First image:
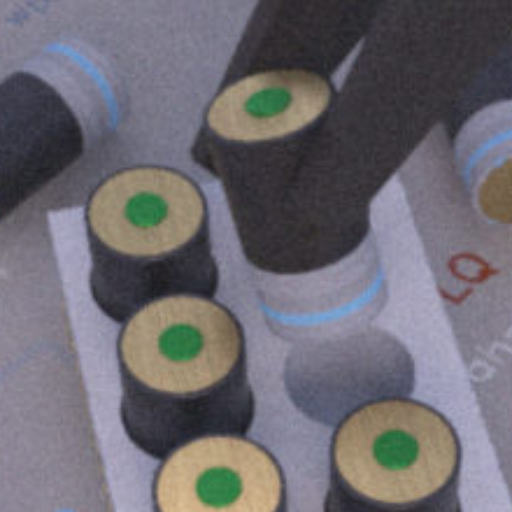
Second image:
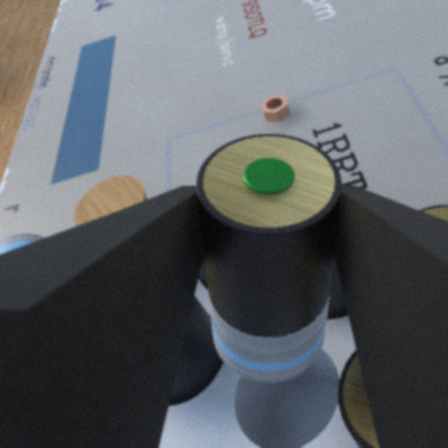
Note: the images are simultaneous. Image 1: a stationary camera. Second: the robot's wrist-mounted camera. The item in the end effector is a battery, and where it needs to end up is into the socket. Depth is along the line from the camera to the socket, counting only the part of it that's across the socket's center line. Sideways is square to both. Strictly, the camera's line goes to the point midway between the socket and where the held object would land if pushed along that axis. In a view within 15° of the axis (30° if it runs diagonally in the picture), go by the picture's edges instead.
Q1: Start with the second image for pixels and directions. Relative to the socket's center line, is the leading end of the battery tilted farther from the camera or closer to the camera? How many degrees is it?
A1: farther, 11°
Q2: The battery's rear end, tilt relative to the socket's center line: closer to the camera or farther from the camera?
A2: closer
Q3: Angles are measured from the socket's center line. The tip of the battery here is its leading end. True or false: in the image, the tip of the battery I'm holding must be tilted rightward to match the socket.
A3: True
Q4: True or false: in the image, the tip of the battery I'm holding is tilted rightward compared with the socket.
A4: False
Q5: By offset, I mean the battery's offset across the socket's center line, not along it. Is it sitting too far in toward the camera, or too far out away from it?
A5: Too far out away from it
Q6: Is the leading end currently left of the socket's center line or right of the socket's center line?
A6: right
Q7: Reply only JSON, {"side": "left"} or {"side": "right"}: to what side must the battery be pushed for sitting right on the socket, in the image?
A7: {"side": "left"}
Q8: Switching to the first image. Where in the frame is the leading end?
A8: (326, 304)
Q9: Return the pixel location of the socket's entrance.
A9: (349, 374)
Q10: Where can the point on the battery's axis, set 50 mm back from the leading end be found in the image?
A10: (279, 142)
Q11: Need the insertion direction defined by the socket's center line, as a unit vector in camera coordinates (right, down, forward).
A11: [-0.04, 0.52, 0.85]
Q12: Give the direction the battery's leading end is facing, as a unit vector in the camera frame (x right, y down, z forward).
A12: [0.19, 0.72, 0.67]
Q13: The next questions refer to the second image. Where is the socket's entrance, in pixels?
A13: (285, 391)
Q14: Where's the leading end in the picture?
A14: (269, 328)
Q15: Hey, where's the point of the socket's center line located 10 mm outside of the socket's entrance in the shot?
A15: (275, 376)
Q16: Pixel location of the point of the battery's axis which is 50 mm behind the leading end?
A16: (269, 211)
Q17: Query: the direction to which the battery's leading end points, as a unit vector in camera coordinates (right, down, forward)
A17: [0.00, 0.79, 0.62]
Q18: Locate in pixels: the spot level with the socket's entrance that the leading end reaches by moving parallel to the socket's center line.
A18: (300, 376)
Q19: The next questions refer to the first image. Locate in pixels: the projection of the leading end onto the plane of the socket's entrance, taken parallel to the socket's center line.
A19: (326, 370)
